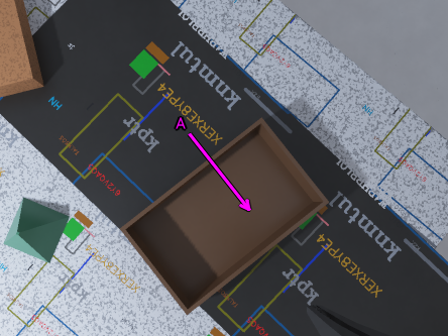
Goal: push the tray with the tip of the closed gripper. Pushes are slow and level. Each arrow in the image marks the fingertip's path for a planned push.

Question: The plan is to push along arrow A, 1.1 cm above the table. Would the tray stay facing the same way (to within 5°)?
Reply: No.
